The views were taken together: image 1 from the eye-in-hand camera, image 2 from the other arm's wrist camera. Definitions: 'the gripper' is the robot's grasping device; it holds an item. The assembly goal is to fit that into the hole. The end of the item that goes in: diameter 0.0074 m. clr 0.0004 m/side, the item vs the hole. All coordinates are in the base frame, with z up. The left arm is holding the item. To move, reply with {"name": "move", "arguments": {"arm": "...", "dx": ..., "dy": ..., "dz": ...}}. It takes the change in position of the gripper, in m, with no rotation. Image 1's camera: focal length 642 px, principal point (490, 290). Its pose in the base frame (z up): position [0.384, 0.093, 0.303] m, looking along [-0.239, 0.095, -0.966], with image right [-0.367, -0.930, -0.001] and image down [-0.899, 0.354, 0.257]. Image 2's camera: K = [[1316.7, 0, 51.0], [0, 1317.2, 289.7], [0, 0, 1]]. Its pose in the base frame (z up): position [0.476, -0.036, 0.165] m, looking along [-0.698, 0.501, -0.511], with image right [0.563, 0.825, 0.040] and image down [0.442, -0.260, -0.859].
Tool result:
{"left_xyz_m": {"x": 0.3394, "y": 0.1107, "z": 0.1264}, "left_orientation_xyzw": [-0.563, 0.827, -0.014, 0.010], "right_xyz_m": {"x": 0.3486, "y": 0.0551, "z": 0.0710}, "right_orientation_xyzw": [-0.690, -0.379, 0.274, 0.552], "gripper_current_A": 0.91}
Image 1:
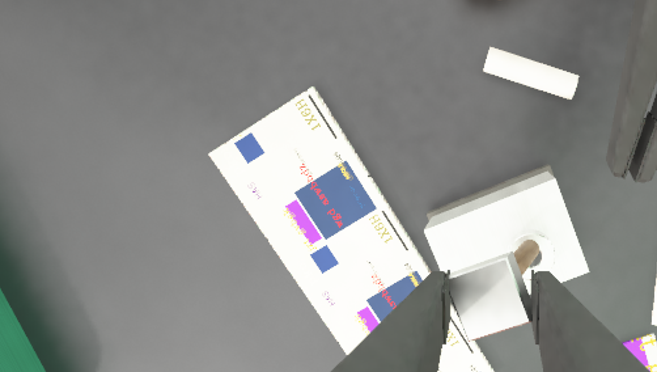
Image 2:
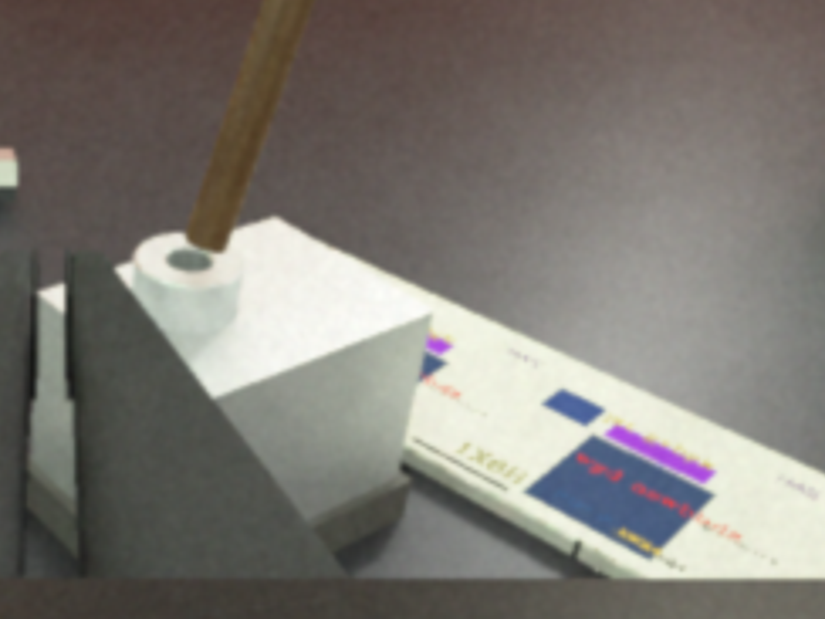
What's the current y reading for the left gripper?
0.1107 m
